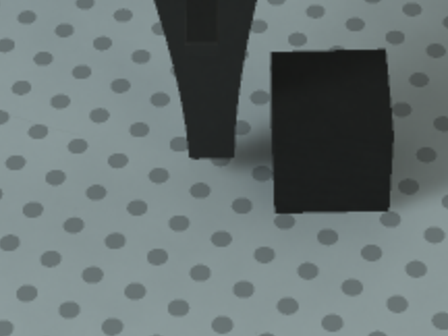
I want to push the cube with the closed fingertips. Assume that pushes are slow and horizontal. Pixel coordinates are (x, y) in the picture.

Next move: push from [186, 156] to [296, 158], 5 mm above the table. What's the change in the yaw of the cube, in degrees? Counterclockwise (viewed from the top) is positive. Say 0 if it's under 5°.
0

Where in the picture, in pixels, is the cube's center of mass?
[330, 131]

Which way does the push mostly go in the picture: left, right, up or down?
right
